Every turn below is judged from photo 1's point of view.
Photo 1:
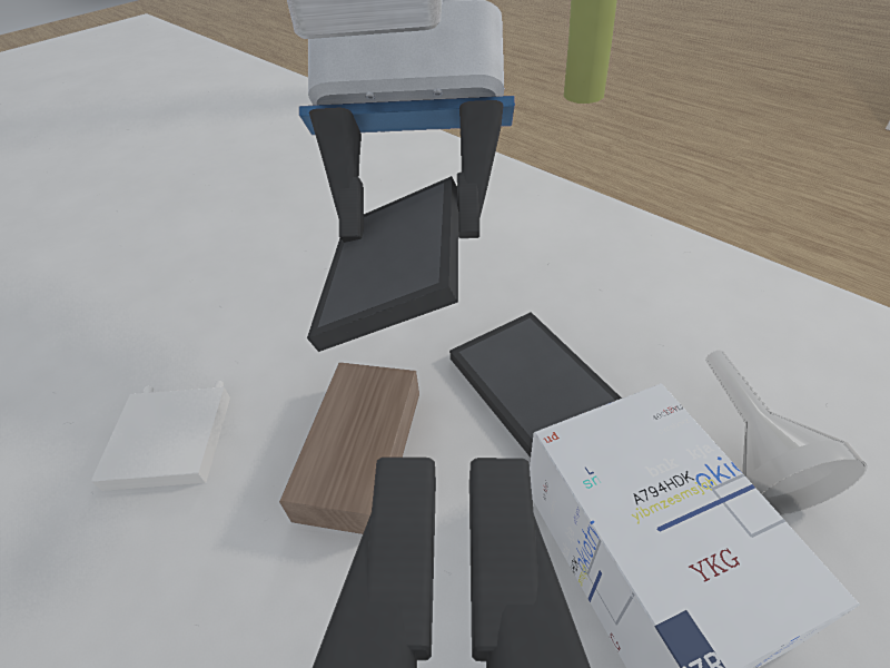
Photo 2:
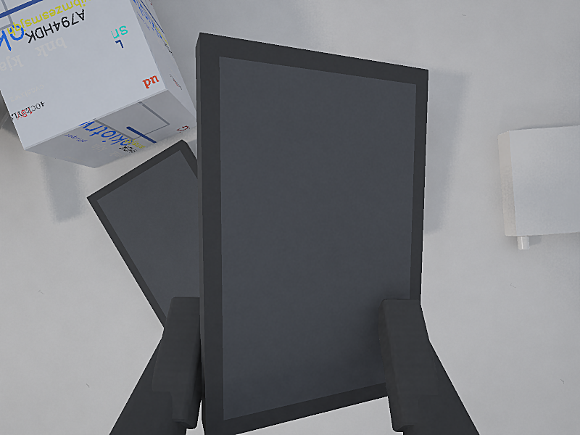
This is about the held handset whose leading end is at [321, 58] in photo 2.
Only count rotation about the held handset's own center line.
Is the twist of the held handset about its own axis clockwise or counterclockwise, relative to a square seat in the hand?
Counterclockwise
